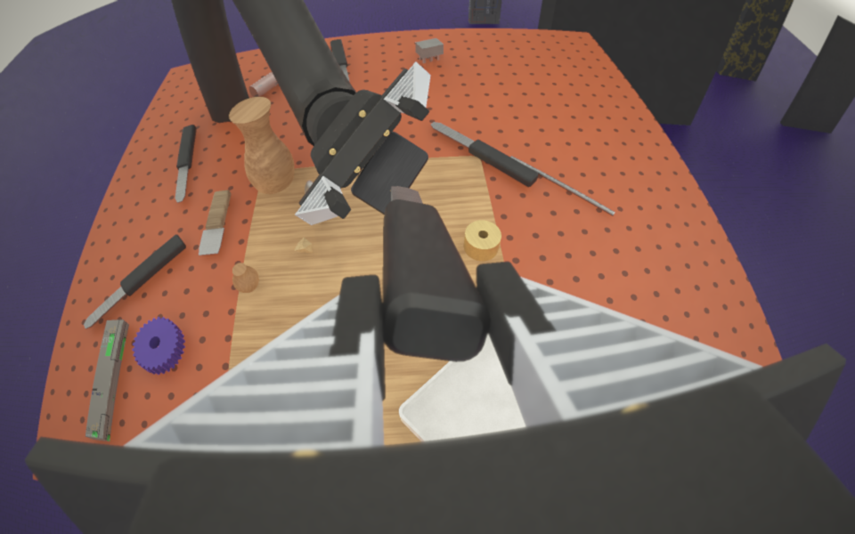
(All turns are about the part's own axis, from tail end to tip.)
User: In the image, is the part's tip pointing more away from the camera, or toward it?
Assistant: away

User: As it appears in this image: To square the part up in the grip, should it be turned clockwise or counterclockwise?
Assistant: counterclockwise

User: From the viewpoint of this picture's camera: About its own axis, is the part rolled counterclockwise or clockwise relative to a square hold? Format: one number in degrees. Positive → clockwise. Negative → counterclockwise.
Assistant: 16

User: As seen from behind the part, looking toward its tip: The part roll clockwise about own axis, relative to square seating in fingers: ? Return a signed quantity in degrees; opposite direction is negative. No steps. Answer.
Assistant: 16

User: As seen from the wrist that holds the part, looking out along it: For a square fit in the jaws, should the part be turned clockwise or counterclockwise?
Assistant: counterclockwise
